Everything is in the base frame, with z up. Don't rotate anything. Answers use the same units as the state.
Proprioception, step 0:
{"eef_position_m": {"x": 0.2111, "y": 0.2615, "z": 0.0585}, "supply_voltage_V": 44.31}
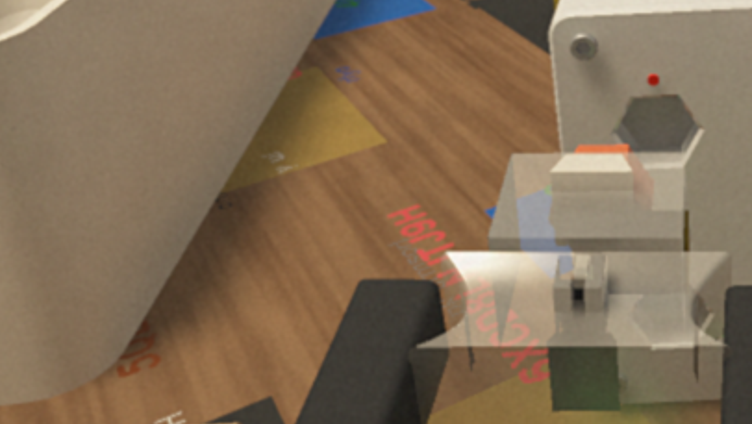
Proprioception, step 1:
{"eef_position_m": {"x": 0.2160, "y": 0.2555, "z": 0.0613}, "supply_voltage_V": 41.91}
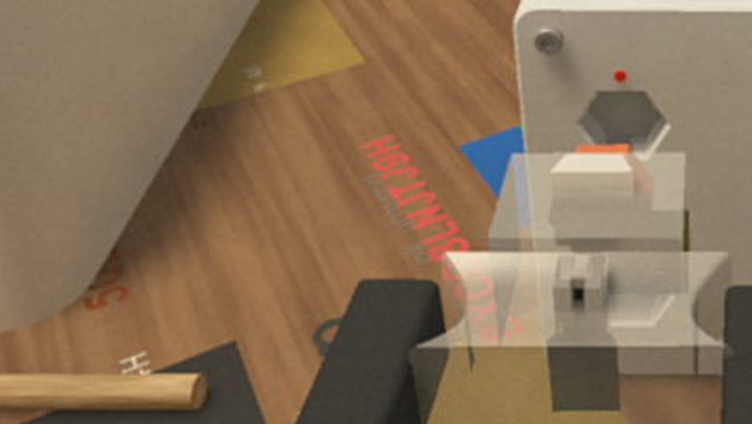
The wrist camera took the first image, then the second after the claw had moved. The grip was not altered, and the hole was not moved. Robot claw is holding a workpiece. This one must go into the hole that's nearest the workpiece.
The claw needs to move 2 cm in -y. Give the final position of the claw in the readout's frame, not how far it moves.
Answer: {"x": 0.2160, "y": 0.2355, "z": 0.0613}
